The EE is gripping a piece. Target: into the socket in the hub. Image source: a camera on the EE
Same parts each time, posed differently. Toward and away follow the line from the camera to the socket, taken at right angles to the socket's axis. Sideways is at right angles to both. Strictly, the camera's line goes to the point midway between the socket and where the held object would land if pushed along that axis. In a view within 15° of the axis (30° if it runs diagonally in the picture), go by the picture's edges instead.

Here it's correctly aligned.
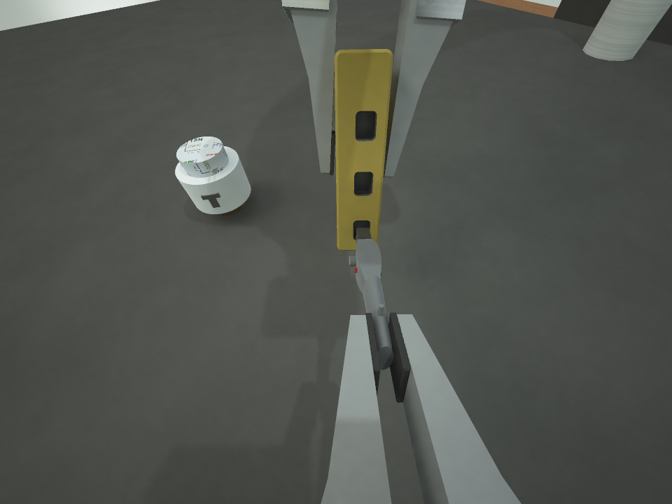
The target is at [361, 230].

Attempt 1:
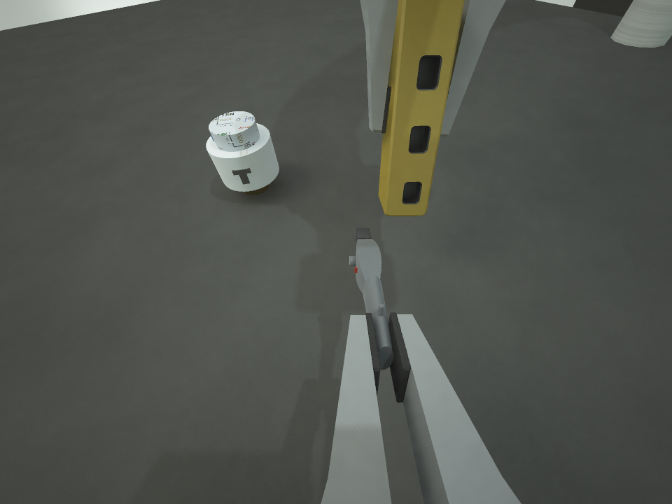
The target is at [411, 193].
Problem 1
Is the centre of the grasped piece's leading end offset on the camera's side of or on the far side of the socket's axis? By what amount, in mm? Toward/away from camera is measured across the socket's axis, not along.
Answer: far side, 7.9 mm
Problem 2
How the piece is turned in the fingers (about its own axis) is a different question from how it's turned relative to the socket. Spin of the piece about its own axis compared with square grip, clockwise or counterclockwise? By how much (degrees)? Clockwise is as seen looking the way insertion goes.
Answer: 0°
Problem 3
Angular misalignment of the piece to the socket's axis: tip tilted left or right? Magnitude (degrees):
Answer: left, 1°

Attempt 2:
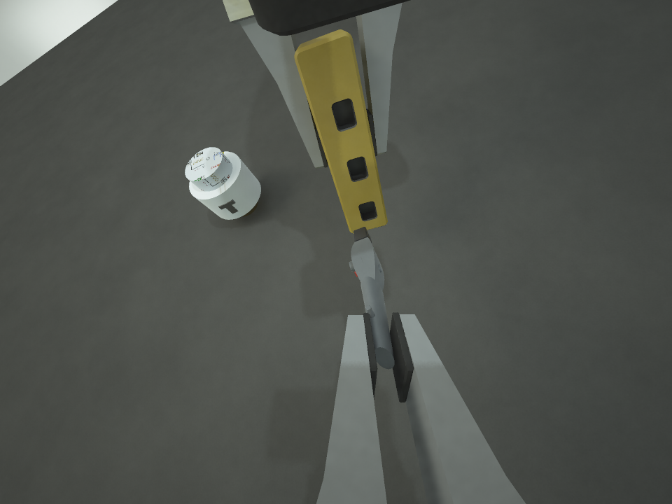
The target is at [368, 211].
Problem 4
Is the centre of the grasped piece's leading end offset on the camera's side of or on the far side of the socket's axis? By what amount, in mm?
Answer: far side, 2.9 mm
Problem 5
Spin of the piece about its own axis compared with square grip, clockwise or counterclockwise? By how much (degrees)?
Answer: counterclockwise, 23°
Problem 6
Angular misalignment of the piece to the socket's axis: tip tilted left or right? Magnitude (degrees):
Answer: right, 1°

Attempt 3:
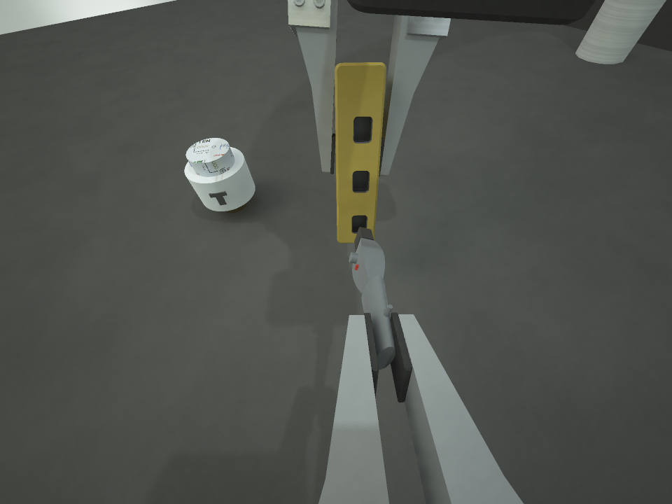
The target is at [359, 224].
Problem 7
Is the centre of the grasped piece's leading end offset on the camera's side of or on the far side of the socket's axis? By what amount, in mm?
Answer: camera's side, 3.4 mm
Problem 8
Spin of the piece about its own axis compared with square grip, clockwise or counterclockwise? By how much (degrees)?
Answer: clockwise, 16°
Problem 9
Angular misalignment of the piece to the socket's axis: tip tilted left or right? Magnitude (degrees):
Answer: 0°

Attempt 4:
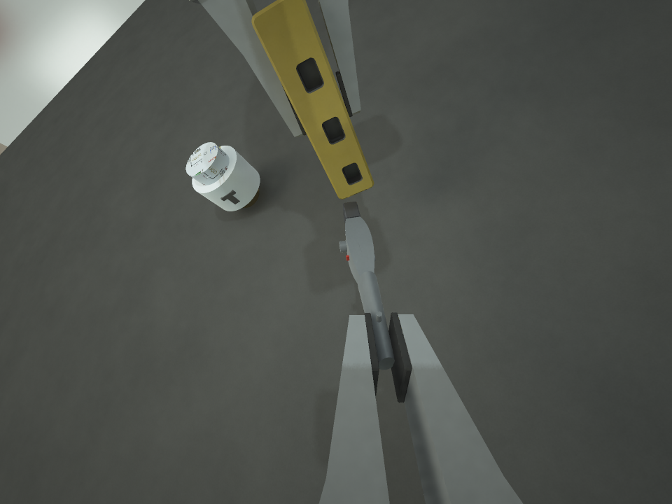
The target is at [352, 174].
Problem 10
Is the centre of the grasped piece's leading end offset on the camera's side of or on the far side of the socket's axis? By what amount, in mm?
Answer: far side, 1.5 mm
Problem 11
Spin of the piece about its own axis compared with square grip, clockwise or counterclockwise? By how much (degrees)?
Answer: counterclockwise, 4°
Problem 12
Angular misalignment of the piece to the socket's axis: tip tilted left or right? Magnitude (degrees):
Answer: left, 1°

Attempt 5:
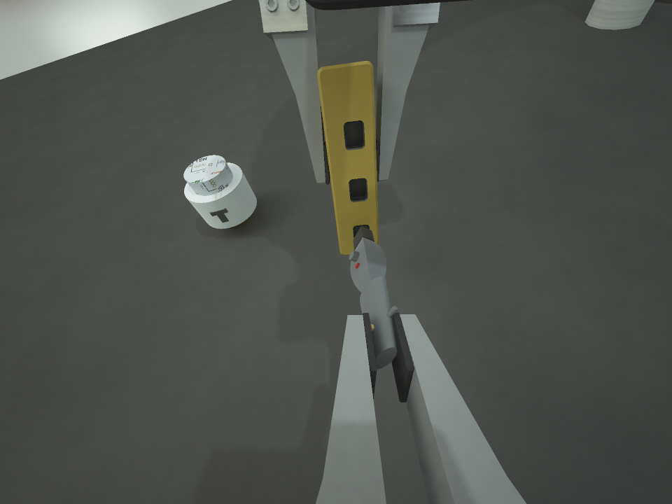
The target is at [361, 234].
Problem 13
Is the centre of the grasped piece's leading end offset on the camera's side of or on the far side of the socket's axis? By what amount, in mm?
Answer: camera's side, 3.7 mm
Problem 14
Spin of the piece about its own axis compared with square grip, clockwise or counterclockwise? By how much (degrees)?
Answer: clockwise, 26°
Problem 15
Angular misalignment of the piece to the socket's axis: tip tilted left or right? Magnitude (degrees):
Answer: 0°
